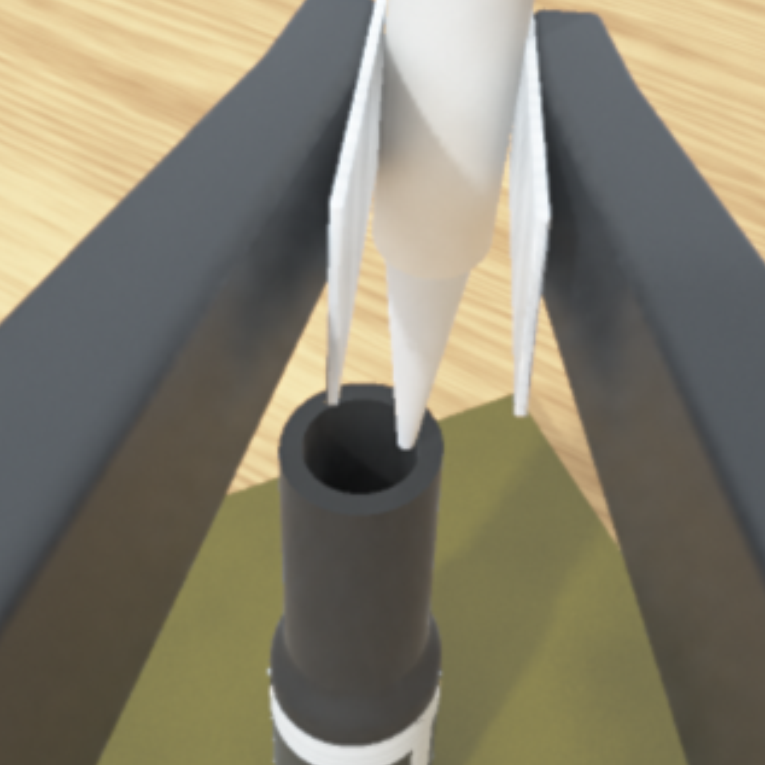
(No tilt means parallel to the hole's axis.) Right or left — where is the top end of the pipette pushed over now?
It is pushed over to the right.
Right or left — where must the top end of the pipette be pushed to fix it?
It must be pushed to the left.
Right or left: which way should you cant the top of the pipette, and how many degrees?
Left, 2 degrees
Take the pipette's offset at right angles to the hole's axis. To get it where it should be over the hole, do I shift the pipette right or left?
left
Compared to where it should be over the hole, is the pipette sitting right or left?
right
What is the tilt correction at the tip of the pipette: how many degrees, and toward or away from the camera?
7° toward the camera
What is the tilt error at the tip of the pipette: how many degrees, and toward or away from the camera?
7° away from the camera
